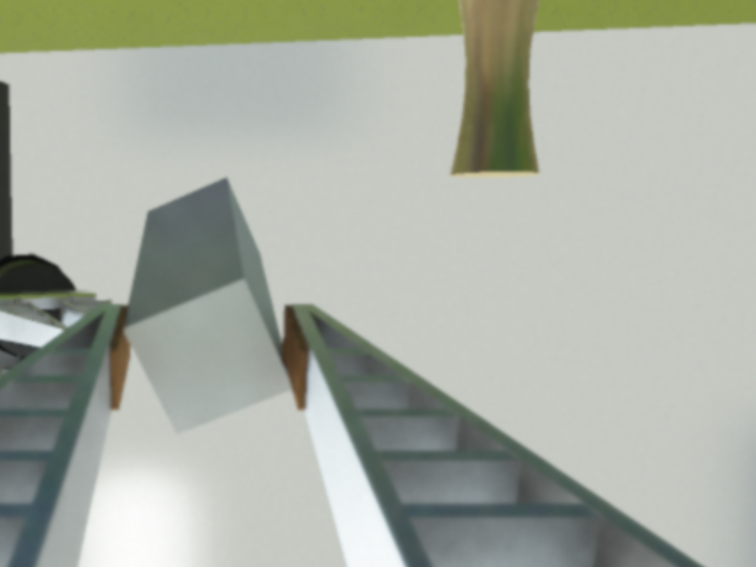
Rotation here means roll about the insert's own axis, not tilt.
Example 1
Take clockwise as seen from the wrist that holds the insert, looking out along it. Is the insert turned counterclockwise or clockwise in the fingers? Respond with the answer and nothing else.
Counterclockwise
